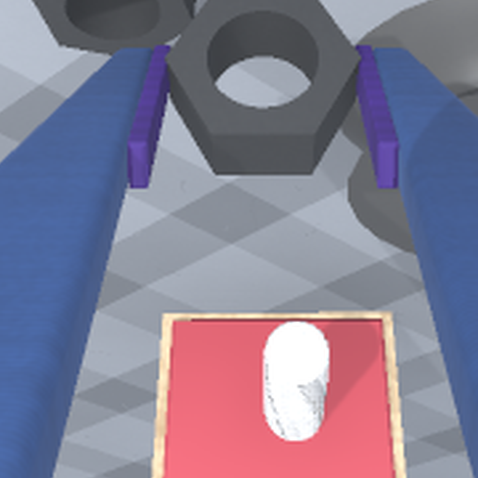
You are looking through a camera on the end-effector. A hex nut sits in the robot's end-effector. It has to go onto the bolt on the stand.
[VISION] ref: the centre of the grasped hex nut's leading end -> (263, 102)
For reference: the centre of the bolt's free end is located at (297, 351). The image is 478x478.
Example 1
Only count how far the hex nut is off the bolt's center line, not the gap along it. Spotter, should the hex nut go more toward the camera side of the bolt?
No

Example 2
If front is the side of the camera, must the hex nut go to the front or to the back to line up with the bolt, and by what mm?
To the back, 4.9 mm.

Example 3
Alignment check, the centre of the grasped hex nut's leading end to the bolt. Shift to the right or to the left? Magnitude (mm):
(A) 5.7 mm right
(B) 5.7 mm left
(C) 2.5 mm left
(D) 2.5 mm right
A

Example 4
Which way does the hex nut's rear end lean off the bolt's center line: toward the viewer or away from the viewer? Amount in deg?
6 deg toward

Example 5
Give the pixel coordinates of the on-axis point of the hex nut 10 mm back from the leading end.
(262, 58)

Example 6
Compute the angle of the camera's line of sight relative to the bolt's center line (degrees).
23

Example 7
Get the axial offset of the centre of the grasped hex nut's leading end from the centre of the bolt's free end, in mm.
83.4

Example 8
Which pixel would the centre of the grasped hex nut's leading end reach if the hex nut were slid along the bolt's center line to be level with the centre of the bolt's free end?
(264, 377)

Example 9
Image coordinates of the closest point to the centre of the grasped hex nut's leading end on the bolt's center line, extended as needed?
(311, 70)
